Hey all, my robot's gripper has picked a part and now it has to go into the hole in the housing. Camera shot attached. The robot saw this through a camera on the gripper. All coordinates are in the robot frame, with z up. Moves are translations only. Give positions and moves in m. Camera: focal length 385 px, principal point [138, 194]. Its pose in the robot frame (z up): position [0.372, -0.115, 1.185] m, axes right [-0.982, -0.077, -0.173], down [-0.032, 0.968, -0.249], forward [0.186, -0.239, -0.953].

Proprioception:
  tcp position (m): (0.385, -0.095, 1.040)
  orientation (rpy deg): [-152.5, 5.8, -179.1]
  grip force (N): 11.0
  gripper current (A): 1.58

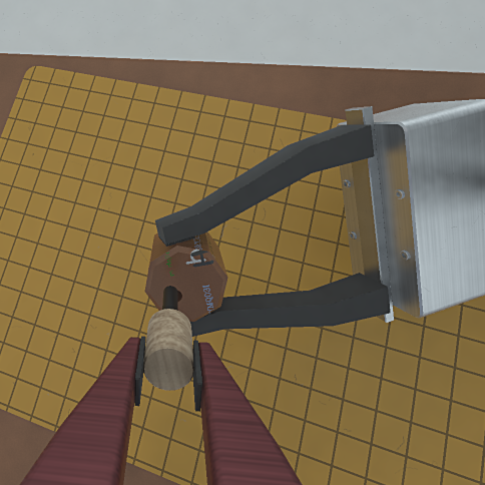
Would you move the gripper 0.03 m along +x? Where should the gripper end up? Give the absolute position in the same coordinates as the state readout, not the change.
(0.415, -0.095, 1.040)

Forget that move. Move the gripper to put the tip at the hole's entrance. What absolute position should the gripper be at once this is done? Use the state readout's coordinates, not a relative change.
(0.384, -0.093, 1.023)
